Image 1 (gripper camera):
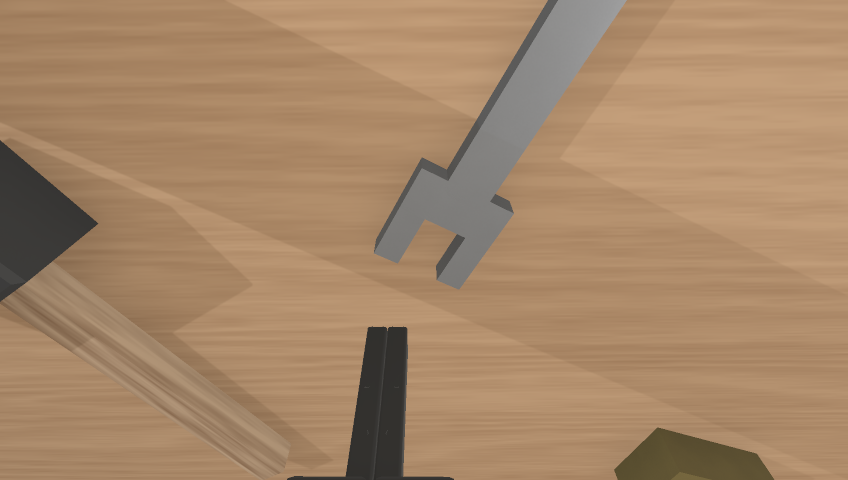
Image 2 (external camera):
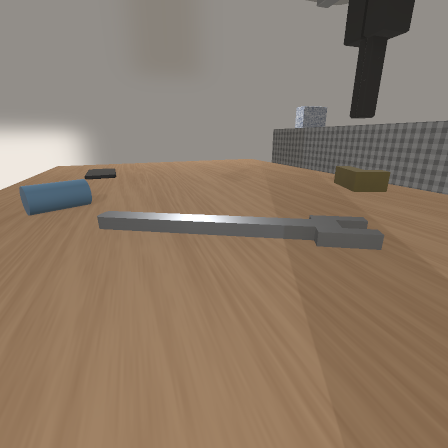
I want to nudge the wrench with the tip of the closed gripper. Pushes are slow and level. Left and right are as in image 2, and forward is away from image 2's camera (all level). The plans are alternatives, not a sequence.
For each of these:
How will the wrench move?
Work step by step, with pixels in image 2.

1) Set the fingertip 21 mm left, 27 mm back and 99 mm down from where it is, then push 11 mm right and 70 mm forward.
Center of mass: [238, 225]
Path: [330, 253] to [314, 223]
Looking along the push, its line passes 77 mm right of the center of mass.
Pushing on the right turns it counterclockwise.
Answer: It slides, and turns counterclockwise by about 15° (seen from above).

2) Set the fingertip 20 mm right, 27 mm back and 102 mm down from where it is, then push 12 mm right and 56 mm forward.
Center of mass: [238, 225]
Path: [382, 256] to [361, 231]
Looking along the push, its line passes 120 mm right of the center of mass.
Pushing on the right turns it counterclockwise.
Answer: It slides, and turns counterclockwise by about 10° (seen from above).
